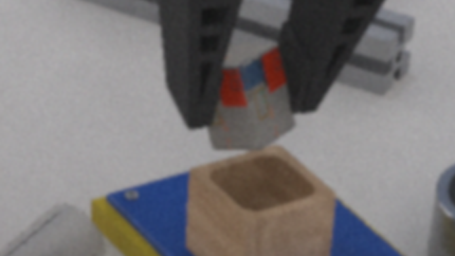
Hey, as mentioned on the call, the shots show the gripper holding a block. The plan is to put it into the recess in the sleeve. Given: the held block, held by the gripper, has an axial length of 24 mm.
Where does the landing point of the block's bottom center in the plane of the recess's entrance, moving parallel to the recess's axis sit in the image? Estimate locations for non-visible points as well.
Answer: (252, 170)
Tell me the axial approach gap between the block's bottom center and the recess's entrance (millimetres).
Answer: 10
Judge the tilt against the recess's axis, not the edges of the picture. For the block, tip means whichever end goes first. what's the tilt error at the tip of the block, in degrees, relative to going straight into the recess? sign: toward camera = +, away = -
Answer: +12°
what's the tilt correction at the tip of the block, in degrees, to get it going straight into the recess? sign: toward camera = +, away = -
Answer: -12°
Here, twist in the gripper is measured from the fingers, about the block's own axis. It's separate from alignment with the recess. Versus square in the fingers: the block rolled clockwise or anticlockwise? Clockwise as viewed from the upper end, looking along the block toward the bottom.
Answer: Anticlockwise
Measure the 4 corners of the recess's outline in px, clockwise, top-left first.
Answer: (202, 172), (275, 151), (322, 193), (248, 214)
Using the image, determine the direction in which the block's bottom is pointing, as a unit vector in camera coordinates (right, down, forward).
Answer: [0.25, 0.86, 0.44]
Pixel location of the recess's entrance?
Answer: (262, 182)
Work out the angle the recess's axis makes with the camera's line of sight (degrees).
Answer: 58
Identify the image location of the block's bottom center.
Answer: (254, 138)
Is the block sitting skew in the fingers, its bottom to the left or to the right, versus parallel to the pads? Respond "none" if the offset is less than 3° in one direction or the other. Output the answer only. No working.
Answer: Right
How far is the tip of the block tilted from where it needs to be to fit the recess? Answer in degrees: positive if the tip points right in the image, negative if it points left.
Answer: +18°
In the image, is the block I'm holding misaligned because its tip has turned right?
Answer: Yes
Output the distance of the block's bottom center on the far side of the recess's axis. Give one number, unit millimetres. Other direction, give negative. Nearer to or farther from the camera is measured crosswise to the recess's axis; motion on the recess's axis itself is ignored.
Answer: 6
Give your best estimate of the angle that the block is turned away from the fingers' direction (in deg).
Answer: 35
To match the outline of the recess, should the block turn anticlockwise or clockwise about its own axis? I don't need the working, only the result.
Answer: Clockwise
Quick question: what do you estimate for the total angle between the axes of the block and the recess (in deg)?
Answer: 21
